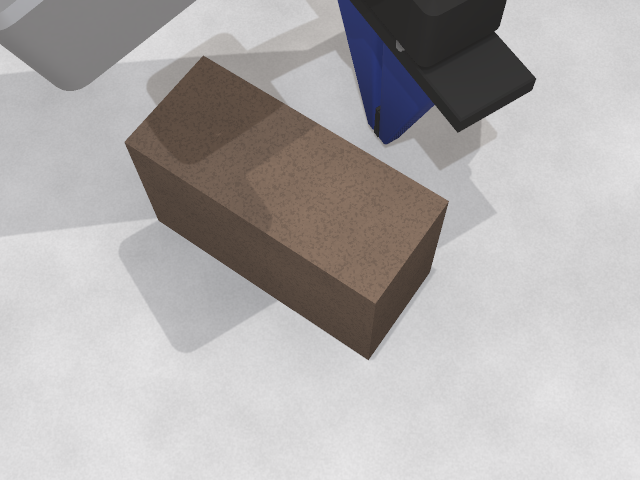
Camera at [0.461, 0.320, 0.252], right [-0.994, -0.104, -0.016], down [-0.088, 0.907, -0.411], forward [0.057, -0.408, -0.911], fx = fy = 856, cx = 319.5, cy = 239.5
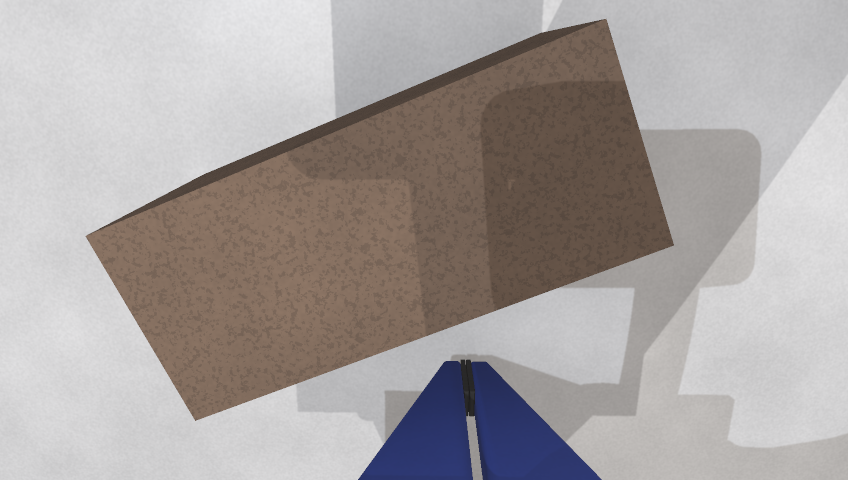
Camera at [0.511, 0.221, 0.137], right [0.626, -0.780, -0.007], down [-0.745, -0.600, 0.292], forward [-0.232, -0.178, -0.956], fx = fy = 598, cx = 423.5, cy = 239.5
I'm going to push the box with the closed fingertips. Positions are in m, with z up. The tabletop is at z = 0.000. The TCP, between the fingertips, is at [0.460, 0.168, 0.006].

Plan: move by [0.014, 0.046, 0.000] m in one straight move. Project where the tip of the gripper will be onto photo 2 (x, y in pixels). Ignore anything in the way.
[347, 214]

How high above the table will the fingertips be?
0.006 m

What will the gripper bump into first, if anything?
The box
